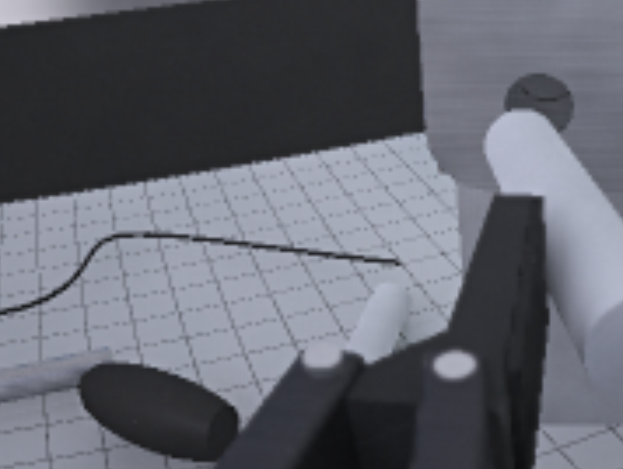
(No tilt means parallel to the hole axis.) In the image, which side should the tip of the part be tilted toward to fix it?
Right

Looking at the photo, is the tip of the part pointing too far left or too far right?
It's pointing too far left.

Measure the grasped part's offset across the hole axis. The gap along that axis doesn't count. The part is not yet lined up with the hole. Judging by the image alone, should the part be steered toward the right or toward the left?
Toward the right

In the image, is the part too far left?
Yes

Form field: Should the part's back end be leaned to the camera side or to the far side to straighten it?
The back end should be leaned 9.0° to the far side.

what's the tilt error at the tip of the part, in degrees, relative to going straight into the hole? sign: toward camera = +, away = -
-9.0°

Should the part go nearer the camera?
Yes

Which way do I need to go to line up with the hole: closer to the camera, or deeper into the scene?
Closer to the camera.

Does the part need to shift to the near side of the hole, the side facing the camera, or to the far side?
near
